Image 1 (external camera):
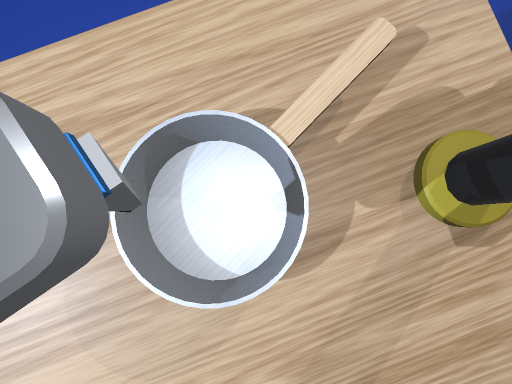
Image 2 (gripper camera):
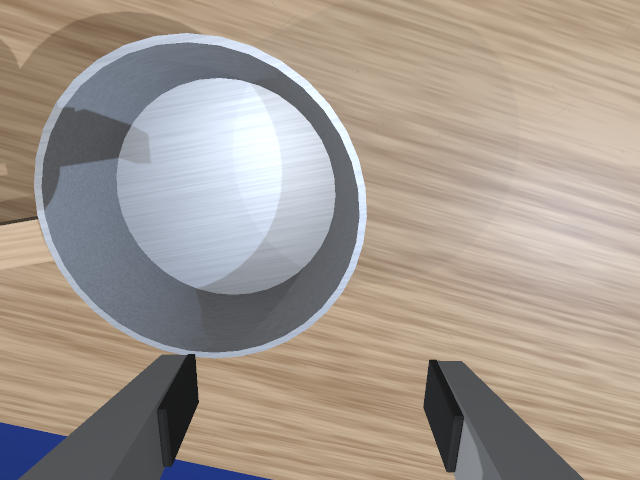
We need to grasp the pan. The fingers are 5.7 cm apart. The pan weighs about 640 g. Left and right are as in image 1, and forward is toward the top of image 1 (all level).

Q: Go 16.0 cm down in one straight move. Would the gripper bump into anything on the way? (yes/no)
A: yes
